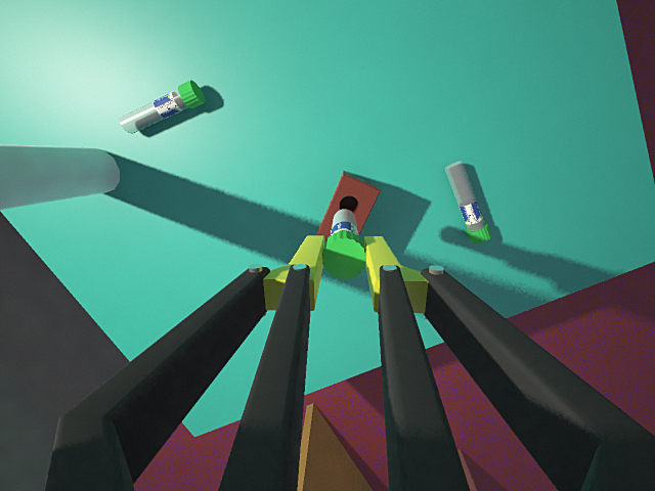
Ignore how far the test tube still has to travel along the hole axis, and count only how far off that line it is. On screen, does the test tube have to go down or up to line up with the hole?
Up
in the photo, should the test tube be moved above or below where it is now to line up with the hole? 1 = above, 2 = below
1
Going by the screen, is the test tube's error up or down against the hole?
The error is down on the screen.
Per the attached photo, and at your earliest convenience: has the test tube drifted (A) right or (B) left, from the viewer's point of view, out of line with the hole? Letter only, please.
B
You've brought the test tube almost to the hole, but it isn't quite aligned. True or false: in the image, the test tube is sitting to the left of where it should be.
True
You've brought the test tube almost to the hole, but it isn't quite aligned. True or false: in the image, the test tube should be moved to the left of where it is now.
False
